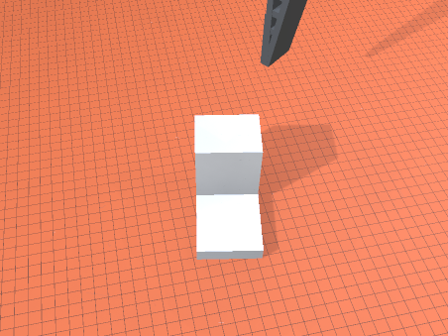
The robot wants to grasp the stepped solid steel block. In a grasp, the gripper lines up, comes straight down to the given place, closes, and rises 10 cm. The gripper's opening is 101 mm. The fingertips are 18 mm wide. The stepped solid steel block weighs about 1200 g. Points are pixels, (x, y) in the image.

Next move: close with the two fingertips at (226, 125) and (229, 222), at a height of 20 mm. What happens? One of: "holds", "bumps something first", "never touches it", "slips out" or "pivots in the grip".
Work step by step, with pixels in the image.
Way in: clear.
The fingers overlap it by 43 mm from their tips.
Width at the pads: 38 mm
Once gripped, the pads press on it head-on.
Weight: about 1200 g
Center of mass: (227, 173), 10 mm horizontally from the middle of where it's gripped
The pads can hold that.
Answer: holds
